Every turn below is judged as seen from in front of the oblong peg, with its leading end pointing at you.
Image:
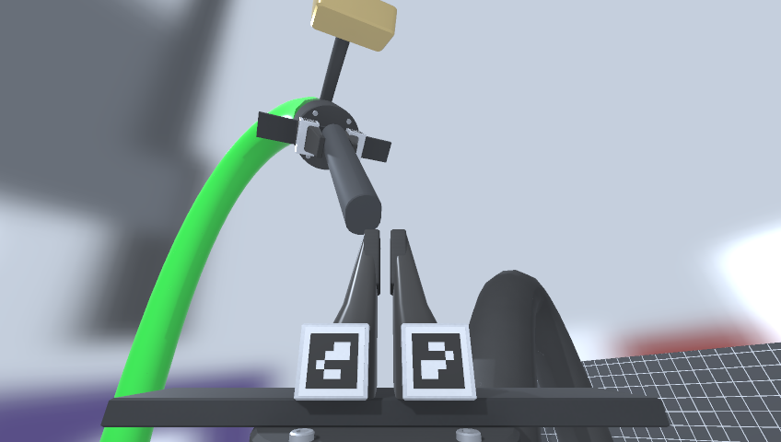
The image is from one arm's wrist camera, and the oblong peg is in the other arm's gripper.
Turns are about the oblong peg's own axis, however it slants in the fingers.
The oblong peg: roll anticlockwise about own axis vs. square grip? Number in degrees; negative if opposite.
+15.4

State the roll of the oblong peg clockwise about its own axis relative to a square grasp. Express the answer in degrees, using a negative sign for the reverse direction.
-15.4
